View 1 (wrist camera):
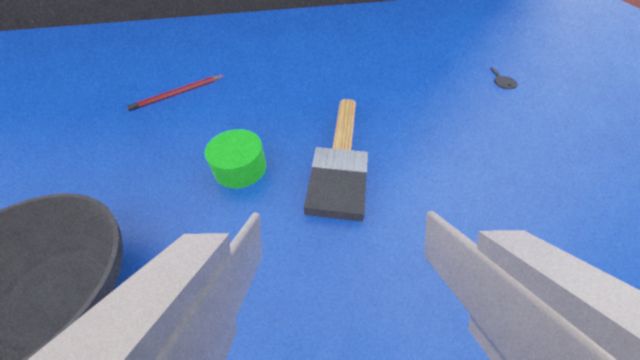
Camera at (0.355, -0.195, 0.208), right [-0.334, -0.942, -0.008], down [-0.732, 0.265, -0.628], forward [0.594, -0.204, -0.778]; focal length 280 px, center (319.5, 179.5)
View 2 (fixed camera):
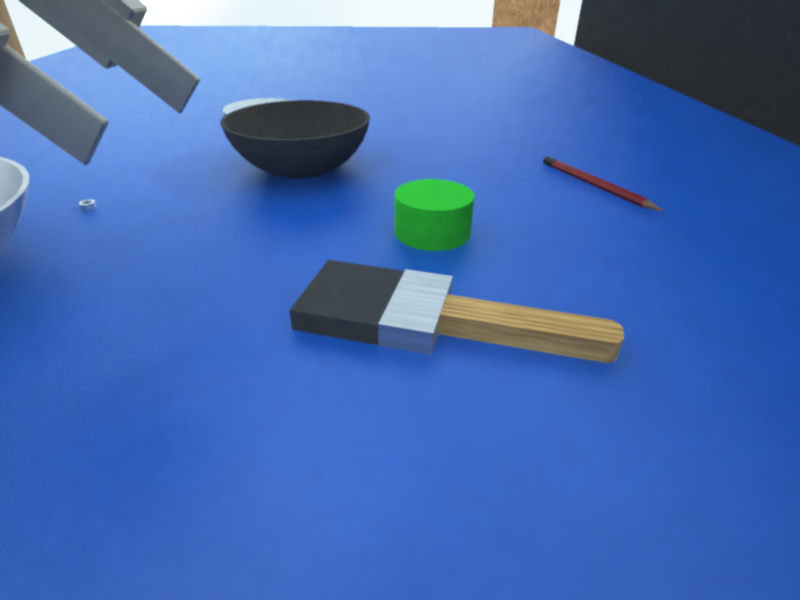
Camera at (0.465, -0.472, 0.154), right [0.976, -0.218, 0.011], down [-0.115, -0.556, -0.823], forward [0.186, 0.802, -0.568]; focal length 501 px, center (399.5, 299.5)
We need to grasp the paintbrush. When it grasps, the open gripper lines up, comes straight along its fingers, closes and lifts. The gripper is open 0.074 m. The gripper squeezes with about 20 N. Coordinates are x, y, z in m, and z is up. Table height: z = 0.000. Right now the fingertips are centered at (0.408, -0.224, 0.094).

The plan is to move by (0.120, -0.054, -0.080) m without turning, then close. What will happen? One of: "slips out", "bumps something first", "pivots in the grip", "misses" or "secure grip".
secure grip

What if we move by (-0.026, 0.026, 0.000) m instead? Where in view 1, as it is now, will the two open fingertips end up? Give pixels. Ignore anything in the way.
(207, 314) and (402, 313)

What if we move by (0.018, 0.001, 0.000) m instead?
(252, 205) and (403, 203)
